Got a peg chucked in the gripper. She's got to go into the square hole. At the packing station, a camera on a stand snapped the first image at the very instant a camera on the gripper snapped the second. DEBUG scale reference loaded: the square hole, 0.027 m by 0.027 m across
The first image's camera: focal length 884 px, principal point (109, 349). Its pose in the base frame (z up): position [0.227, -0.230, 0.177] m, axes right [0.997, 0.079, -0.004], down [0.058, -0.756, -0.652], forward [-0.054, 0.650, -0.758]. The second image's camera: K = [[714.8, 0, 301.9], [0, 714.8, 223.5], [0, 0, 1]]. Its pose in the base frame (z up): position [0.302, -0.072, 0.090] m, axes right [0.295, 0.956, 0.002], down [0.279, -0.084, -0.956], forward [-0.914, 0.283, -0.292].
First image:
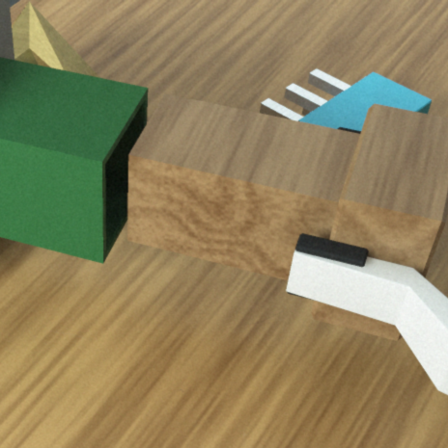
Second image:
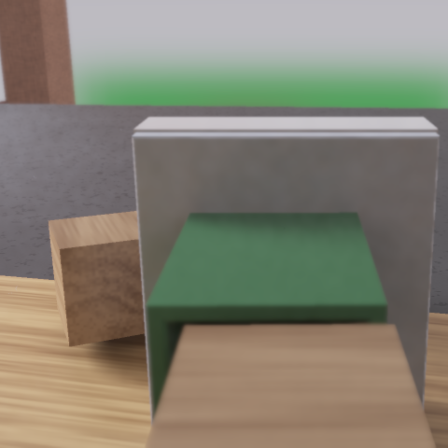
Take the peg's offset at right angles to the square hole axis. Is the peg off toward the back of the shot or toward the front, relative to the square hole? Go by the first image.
Toward the back

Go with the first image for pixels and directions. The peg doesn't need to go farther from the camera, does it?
No, it doesn't.

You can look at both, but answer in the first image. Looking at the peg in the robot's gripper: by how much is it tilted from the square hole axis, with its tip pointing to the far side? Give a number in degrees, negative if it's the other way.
0

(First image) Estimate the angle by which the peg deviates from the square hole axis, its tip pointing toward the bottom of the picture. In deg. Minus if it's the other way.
0

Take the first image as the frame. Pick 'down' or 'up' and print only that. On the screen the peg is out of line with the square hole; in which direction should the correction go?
down

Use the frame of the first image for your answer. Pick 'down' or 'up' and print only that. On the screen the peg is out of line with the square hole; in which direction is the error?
up
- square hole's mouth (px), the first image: (125, 176)
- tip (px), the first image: (146, 167)
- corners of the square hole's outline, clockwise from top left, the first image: (144, 102), (141, 187), (106, 249), (106, 164)
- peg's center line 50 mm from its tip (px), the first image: (342, 212)
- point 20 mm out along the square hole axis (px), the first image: (201, 194)
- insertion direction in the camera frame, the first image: [-0.94, -0.27, 0.23]
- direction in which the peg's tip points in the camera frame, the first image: [-0.94, -0.26, 0.23]
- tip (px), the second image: (290, 417)
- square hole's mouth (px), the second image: (268, 411)
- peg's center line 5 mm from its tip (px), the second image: (290, 439)
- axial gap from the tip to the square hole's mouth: 4 mm
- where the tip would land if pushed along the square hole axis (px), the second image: (290, 399)
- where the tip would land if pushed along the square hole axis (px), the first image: (129, 163)

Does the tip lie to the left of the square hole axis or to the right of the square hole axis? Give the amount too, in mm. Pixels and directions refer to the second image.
right, 3 mm

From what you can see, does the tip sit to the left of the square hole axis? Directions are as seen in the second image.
no
